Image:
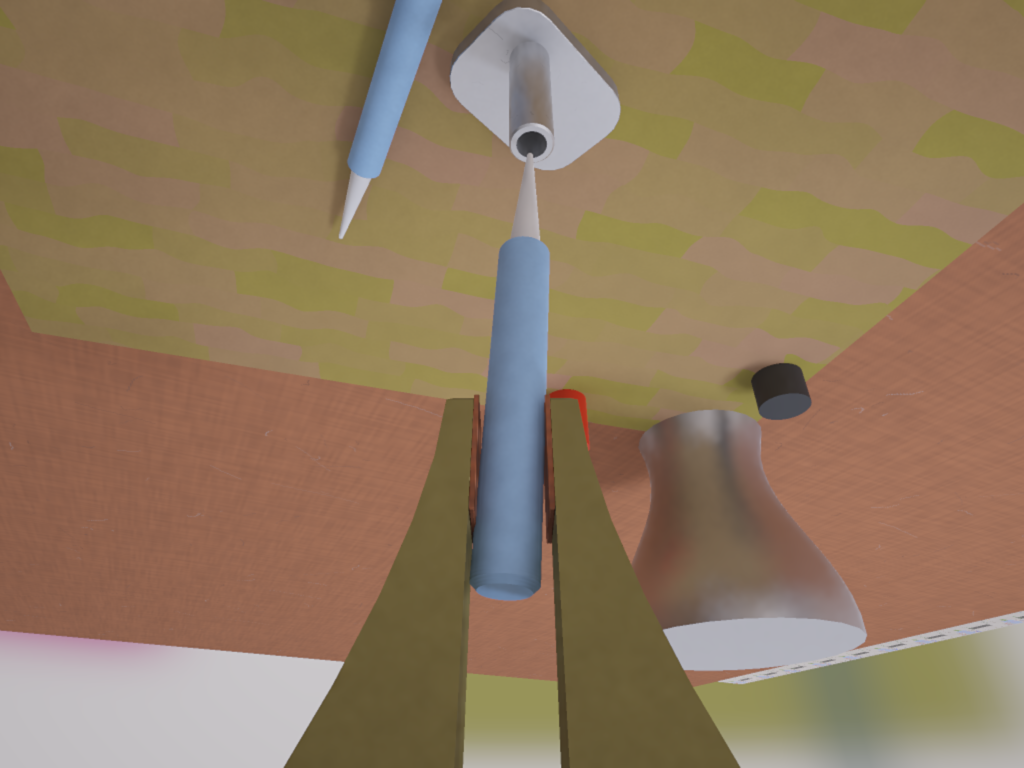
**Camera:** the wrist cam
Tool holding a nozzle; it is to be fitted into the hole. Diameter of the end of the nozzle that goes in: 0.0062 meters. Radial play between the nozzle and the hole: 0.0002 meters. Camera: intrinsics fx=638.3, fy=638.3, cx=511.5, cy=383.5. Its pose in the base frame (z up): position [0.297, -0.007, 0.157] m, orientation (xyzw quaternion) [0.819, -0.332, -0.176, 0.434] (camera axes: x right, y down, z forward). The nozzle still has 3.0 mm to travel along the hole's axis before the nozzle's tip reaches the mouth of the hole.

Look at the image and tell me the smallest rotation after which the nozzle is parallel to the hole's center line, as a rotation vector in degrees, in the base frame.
[2, 2, 0]

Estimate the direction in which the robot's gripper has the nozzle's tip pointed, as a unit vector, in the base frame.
[0.04, -0.04, -1.00]

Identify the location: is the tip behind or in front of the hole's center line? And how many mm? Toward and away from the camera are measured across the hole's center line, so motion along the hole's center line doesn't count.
Behind, 0.5 mm

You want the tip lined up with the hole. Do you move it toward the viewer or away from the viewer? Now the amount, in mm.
Toward, 0.5 mm

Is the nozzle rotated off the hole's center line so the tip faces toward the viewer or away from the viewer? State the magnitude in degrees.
0 degrees

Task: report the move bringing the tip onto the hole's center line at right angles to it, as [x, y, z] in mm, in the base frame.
[0.6, 0.1, 0.0]

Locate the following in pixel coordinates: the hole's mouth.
(531, 144)

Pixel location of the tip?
(529, 155)

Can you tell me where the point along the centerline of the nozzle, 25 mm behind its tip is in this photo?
(525, 238)

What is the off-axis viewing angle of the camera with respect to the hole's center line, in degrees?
35 degrees

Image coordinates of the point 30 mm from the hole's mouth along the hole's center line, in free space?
(534, 244)

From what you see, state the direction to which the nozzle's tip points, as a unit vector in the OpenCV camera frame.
[0.05, -0.82, 0.56]

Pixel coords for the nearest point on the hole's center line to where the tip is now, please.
(531, 153)

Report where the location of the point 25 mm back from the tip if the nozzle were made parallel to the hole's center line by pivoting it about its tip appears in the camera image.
(532, 238)
